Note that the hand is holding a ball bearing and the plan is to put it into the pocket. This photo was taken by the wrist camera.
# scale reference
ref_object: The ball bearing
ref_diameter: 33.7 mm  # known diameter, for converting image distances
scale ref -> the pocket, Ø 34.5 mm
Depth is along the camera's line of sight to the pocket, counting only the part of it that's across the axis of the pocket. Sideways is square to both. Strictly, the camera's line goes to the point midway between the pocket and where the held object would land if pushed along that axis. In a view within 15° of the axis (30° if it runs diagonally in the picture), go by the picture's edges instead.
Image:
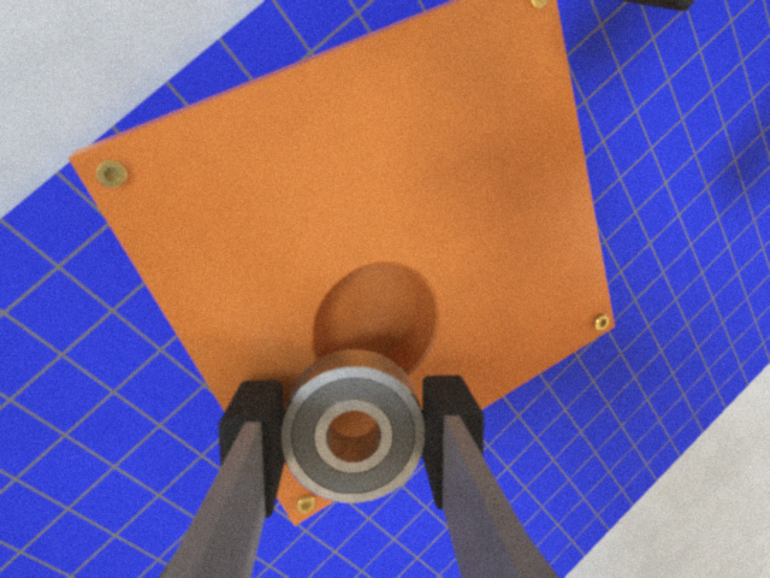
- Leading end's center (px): (353, 413)
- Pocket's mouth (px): (378, 328)
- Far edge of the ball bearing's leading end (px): (390, 462)
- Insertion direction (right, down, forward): [-0.40, -0.30, 0.87]
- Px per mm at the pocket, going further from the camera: 3.3
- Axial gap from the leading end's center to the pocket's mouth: 0.63 cm
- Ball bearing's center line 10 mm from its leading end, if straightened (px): (367, 434)
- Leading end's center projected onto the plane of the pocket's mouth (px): (345, 401)
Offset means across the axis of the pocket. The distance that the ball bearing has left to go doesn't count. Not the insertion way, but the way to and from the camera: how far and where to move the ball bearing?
10.8 mm closer to the camera
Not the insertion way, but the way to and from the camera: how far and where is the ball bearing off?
10.8 mm too far from the camera
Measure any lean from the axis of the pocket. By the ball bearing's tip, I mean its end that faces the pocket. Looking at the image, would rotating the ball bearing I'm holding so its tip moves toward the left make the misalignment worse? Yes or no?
No
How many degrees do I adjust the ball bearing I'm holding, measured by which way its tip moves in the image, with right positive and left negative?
-11°
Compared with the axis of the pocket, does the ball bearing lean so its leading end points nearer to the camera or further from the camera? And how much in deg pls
Further, 19 degrees
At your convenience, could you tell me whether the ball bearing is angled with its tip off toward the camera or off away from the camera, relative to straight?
Away
